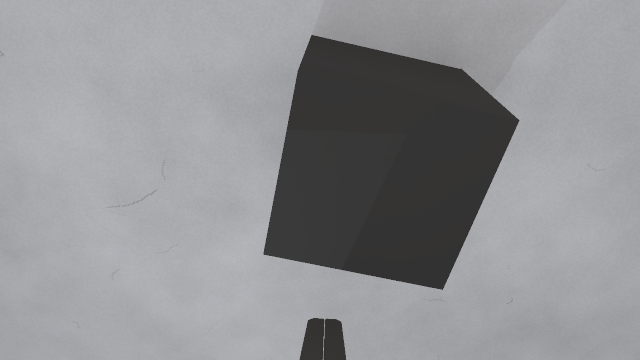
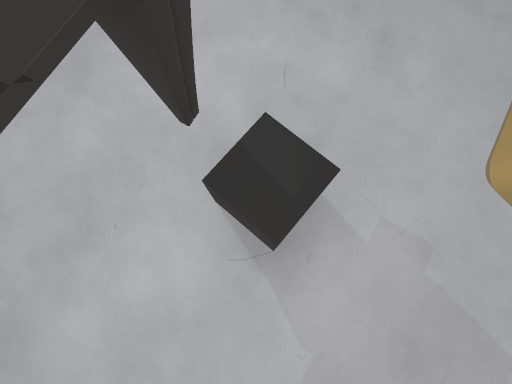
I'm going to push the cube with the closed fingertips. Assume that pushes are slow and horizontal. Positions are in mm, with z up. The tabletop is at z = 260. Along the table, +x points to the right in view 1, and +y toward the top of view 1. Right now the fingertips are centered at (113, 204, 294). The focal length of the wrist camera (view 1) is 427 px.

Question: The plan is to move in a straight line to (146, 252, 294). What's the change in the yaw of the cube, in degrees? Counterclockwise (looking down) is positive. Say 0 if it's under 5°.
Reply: 31

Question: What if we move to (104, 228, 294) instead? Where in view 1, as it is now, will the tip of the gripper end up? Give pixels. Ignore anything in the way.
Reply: (295, 266)
